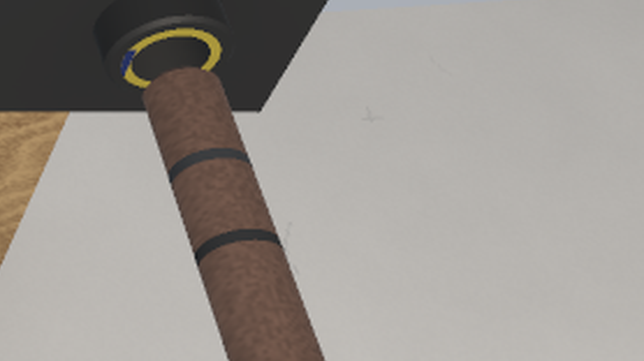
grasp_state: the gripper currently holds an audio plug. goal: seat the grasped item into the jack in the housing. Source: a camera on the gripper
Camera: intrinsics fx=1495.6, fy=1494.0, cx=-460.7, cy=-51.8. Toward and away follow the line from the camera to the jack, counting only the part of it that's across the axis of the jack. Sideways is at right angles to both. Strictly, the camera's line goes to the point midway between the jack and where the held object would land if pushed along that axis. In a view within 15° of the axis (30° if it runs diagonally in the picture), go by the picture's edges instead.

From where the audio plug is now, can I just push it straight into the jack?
Yes. It's lined up and straight, so push it straight in.
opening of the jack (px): (170, 59)
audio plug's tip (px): (178, 82)
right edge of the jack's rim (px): (209, 47)
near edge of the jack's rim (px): (162, 38)
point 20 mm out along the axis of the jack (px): (243, 261)
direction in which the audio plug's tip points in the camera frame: [0.01, -0.74, 0.67]
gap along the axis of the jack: 3 mm
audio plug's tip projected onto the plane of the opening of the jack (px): (169, 58)
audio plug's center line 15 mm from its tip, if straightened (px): (232, 233)
